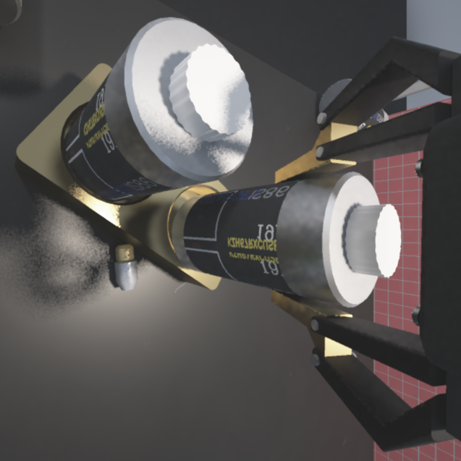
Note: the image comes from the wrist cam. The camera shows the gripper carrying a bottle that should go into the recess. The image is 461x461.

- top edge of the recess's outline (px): (204, 186)
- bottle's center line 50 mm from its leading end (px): (246, 235)
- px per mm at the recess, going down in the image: 1.1

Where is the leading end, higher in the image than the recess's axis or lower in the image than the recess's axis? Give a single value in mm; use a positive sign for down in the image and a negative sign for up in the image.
6.7

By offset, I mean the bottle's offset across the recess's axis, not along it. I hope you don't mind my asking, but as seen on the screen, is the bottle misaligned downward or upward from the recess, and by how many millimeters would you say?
Downward, 6.7 mm
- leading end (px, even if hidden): (203, 233)

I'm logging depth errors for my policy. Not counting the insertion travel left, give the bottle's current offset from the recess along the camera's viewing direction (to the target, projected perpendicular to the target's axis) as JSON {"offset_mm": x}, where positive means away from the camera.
{"offset_mm": -6.6}

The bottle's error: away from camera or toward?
Toward the camera.
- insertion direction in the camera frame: [-0.63, -0.01, 0.78]
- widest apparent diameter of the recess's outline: 78 px
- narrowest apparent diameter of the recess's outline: 62 px

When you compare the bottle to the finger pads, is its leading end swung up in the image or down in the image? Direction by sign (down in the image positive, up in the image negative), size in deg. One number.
0
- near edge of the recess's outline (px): (169, 224)
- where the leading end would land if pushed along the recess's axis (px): (197, 233)
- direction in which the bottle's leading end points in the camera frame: [-0.63, -0.01, 0.78]
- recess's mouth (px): (203, 225)
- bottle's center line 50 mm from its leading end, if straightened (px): (246, 235)
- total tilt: 0°
